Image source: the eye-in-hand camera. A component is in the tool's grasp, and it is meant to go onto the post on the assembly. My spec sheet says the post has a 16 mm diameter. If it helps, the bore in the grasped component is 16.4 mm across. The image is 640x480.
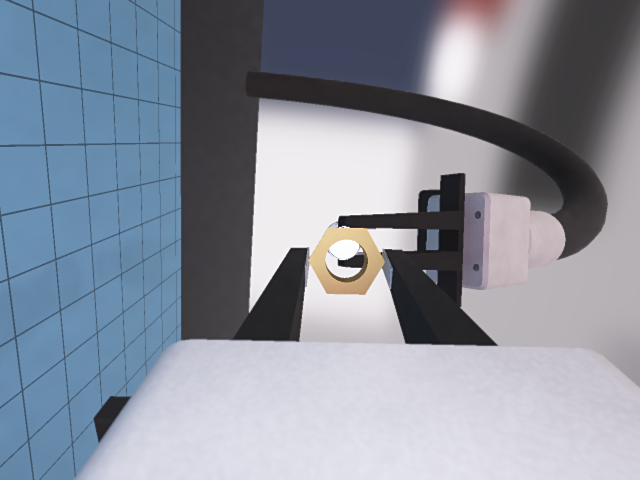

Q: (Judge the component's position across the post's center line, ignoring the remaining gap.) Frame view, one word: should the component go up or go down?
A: up
